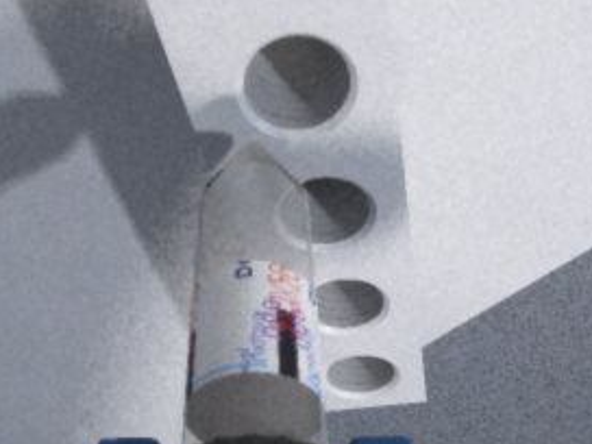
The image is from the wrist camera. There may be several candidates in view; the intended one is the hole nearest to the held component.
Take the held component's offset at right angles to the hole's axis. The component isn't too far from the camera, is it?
Yes, it is.
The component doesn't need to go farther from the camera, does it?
No, it doesn't.
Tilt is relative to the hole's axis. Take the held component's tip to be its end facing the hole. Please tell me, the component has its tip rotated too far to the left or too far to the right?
Too far to the left.
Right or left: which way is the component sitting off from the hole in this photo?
left
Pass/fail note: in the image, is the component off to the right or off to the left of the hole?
Off to the left
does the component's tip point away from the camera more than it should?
yes
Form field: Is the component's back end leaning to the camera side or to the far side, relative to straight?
The back end leans 5.4° to the camera side.
